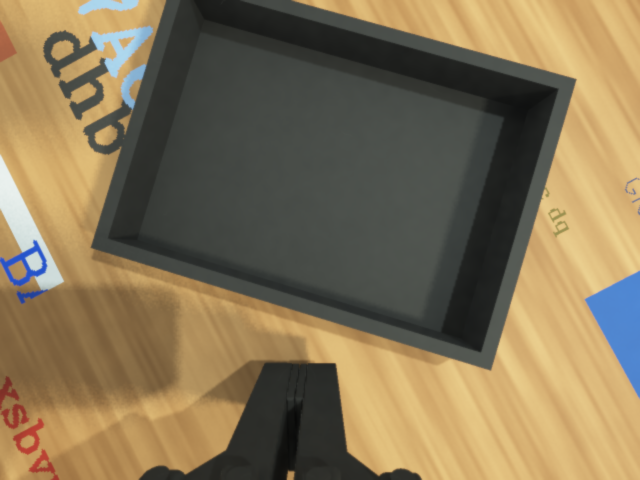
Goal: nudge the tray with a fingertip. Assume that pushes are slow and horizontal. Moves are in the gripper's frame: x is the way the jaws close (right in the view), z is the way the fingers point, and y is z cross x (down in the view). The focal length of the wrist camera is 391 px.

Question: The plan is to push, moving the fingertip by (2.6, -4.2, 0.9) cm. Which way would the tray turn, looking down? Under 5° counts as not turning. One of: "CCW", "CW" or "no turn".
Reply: CCW

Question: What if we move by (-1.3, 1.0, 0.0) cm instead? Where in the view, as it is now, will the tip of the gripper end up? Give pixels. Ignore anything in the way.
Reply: (259, 425)
